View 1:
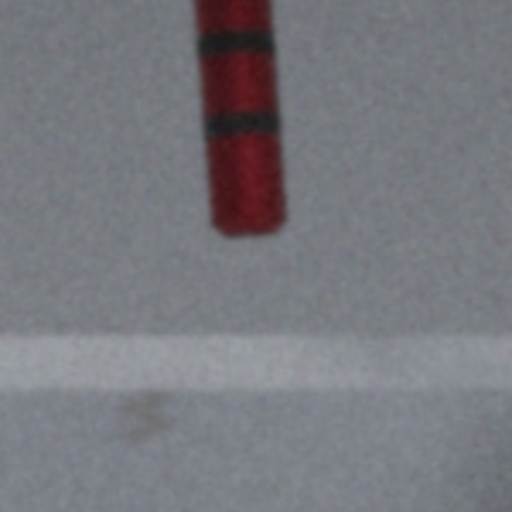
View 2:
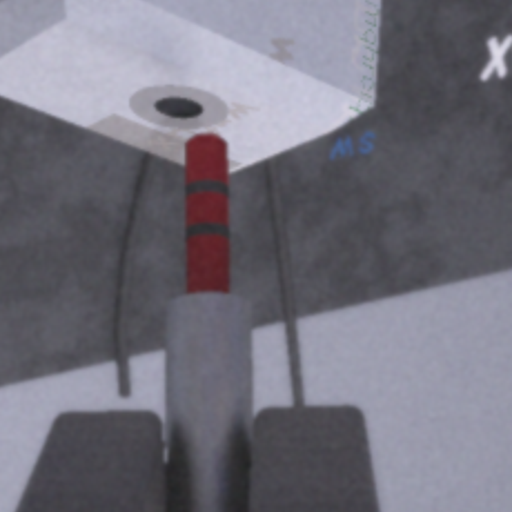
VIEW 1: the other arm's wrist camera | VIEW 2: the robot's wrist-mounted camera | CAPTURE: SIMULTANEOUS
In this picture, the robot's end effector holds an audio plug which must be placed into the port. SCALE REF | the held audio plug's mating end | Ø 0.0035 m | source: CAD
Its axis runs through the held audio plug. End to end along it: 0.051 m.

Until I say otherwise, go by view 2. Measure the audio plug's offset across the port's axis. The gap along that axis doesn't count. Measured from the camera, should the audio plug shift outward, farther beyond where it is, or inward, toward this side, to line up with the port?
Outward
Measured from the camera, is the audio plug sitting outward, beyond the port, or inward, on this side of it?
Inward
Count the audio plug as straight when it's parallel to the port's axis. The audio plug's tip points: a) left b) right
a
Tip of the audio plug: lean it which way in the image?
Right
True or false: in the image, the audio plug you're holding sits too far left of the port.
False
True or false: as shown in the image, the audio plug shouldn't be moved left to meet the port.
False
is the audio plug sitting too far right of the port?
yes
